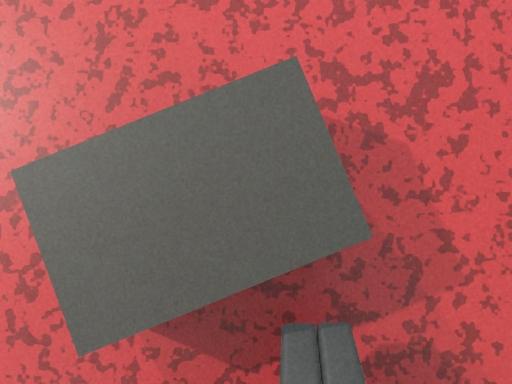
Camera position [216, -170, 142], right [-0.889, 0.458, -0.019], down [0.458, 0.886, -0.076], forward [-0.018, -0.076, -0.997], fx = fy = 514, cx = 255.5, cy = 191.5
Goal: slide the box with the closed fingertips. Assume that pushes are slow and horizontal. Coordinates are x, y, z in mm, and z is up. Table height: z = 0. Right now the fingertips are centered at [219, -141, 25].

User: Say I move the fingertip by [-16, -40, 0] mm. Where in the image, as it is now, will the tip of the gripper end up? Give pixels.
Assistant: [296, 163]

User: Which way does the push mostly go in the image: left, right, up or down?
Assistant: up

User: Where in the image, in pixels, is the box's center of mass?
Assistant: [201, 208]

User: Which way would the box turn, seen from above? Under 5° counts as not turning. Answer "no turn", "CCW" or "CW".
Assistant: CCW

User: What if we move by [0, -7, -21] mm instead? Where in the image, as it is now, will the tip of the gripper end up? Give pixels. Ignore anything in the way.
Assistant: [293, 310]
